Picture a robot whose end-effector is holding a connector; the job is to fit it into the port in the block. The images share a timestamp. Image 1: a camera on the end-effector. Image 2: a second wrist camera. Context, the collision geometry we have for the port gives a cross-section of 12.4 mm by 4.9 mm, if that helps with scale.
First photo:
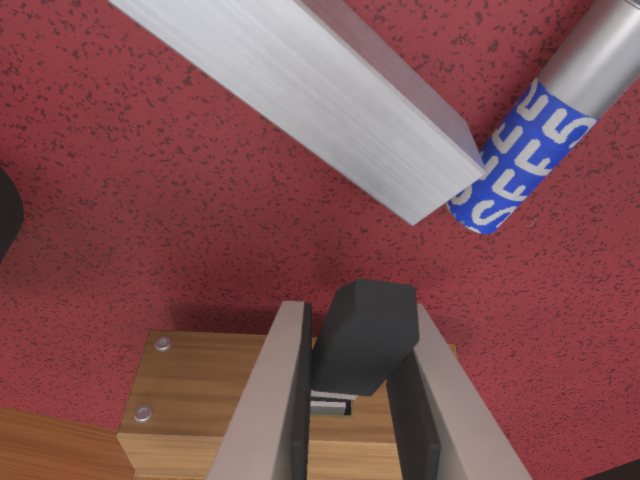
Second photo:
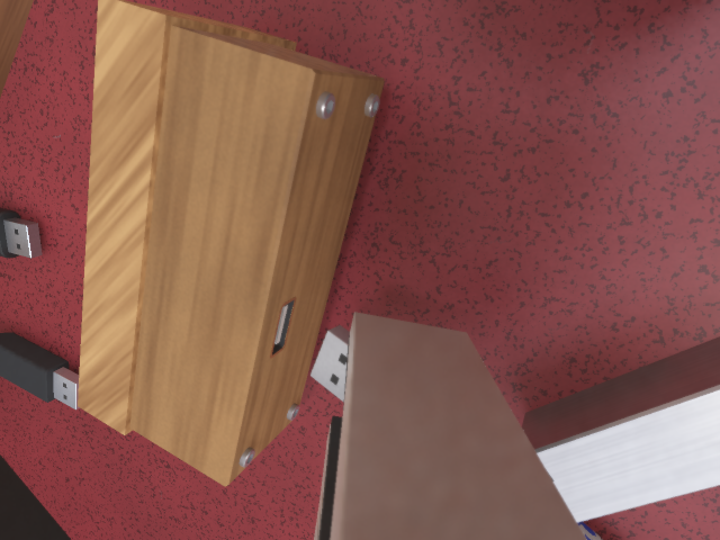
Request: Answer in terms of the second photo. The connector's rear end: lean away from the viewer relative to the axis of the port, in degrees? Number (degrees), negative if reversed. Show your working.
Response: Tip at (324, 350)
10 mm back along its center line: (361, 377)
If it were straight, that would be at (366, 370)
The difference has a component of 0.9 px toward the viewer
At about 1.01 px/mm, that's 0.9 / 1.01 = 0.9 mm
Its rear end leans asin(0.9 / 10) = 5° that way, so its tip points away from the viewer
Answer: -5

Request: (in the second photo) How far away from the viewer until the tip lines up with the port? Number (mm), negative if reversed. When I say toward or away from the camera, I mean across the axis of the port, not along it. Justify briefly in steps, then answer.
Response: The second photo: tip at (324, 350), port at (282, 327)
The first photo: tip at (331, 389), port at (328, 406)
Let g be the gap along the axis, d the offset away from the second photo's camera, and s the offset downward in the second photo
s ≈ 0.4 mm
In the second photo it looks 9.8 mm out along the axis: 0.93 g + 0.37 d = 9.8
In the first photo it looks 4.1 mm out along the axis: 0.44 g + 0.82 d - 0.36 s = 4.1
Solving: g = 10.8 mm, d = -0.6 mm
Answer: 0.6

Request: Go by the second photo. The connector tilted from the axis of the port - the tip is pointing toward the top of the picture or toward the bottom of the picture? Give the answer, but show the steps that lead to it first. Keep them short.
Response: Tip at (324, 350)
10 mm back along its center line: (361, 377)
If it were straight, that would be at (366, 370)
The difference has a component of 8.9 px toward the bottom of the picture
At about 5.02 px/mm, that's 8.9 / 5.02 = 1.8 mm
Its rear end leans asin(1.8 / 10) = 10° that way, so its tip points toward the top of the picture
Answer: up

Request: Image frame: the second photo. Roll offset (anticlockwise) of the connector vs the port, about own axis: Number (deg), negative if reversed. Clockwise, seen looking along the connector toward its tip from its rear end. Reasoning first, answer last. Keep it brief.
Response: Across its tip, its midline runs from (315, 372) to (333, 326)
Matched to the port, that would run from (316, 371) to (333, 327)
So it's rolled about 1° clockwise
Answer: -1
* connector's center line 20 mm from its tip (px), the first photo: (349, 360)
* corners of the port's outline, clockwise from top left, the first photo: (305, 396), (350, 398), (351, 415), (305, 413)
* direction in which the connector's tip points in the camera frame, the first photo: [-0.17, 0.57, 0.81]
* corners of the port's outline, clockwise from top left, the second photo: (282, 306), (294, 299), (283, 346), (271, 356)
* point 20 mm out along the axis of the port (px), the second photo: (364, 367)
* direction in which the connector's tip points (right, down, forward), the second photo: [-0.77, -0.50, 0.40]
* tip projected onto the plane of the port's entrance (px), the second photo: (281, 328)
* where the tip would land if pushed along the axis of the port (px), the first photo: (328, 408)
